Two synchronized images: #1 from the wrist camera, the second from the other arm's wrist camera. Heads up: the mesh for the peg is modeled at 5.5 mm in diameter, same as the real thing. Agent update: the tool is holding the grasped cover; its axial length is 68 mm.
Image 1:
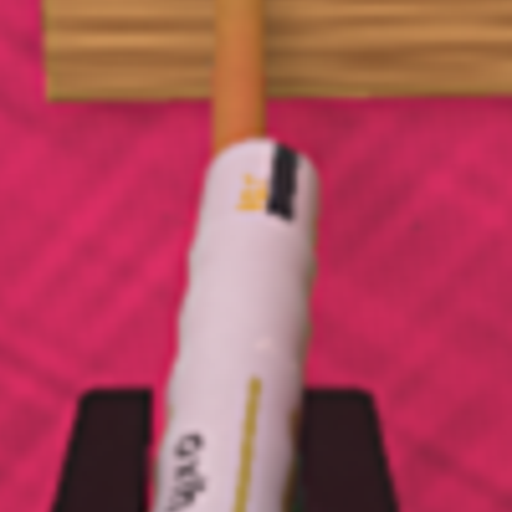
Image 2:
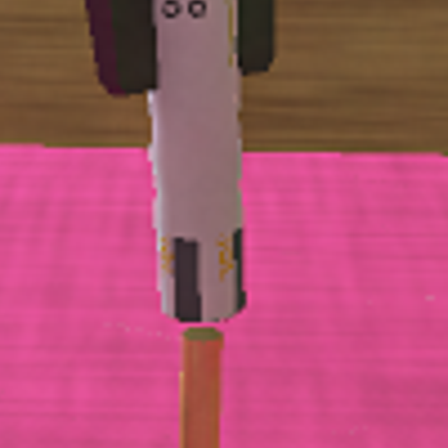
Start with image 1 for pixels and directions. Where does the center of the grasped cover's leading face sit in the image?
[263, 187]
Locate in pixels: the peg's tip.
[238, 198]
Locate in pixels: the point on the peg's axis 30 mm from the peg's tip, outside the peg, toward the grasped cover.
[237, 411]
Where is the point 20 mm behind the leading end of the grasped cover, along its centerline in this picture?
[245, 322]
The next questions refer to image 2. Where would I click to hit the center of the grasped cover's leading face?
[203, 307]
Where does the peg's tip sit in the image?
[202, 333]
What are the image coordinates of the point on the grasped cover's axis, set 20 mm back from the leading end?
[196, 162]
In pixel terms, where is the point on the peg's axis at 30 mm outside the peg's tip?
[208, 107]
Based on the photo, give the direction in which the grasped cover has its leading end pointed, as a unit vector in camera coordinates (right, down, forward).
[0.05, 0.88, 0.48]
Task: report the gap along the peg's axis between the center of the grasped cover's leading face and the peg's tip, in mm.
2.3
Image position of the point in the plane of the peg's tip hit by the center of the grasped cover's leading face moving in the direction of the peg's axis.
[202, 323]
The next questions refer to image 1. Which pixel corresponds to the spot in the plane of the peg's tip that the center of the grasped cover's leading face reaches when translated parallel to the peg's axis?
[263, 173]
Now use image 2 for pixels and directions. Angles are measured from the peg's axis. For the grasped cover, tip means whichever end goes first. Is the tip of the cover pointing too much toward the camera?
No
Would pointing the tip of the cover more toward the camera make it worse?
No
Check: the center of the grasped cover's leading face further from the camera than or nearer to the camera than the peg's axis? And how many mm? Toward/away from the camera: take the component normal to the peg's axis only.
3.8 mm further
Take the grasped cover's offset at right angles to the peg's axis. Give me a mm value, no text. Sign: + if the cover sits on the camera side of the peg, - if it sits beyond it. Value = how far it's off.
-3.8
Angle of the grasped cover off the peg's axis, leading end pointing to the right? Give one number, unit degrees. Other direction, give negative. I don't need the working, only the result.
+4
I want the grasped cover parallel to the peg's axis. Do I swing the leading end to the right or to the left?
left
